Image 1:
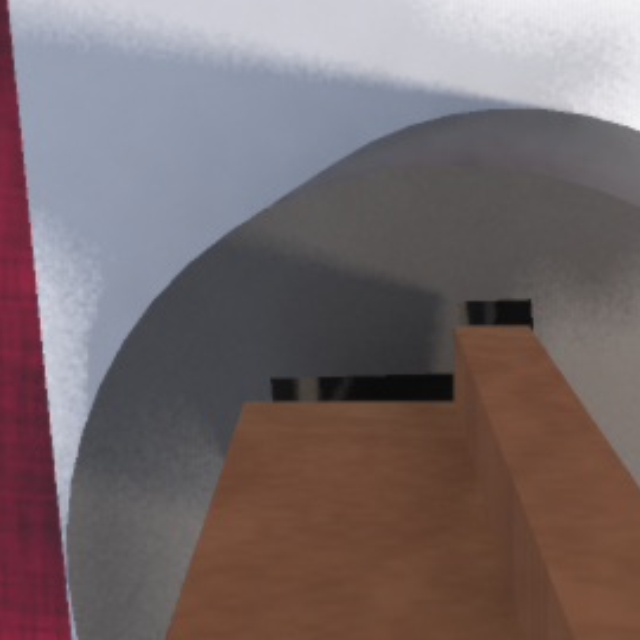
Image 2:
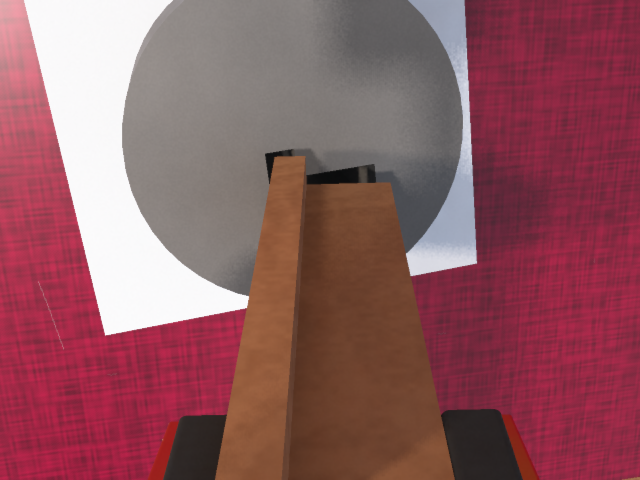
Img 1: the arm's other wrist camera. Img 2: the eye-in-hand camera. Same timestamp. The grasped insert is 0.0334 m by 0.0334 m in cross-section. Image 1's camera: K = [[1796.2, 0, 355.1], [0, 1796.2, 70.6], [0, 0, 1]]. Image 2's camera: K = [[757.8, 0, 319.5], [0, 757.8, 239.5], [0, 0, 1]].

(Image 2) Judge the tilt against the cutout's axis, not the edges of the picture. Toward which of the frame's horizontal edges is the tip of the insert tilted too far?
Toward the top edge
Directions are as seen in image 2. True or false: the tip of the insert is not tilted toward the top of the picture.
False
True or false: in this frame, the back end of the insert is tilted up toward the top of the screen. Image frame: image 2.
False
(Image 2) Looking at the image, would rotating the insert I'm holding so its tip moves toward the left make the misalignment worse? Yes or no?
No
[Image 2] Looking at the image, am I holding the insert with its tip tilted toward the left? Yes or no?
No
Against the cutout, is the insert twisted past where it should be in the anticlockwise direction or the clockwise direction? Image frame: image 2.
clockwise
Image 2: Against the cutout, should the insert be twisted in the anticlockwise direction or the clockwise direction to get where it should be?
anticlockwise
